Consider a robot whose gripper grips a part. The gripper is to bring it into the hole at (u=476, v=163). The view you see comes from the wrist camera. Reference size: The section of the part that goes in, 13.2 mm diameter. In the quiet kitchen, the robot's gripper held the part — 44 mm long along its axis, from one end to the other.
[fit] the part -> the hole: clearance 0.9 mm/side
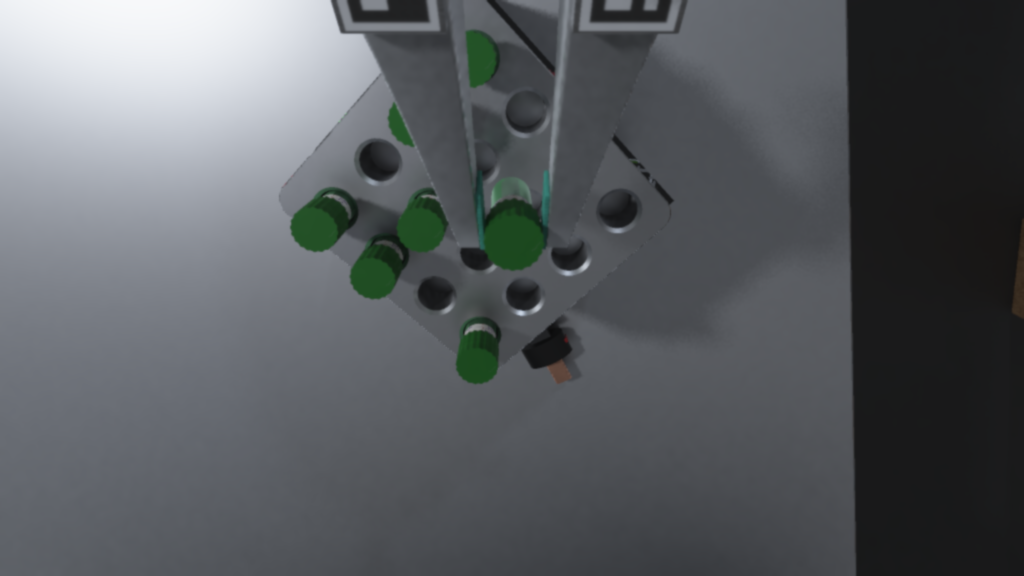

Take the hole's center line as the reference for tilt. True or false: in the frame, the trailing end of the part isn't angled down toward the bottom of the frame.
False
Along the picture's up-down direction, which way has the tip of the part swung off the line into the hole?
Upward
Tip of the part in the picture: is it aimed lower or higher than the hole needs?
higher
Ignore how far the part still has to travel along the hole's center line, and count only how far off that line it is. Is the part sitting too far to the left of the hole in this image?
No
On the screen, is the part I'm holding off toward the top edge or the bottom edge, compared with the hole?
bottom
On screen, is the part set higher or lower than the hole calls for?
lower
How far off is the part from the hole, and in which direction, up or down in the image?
6.4 mm down
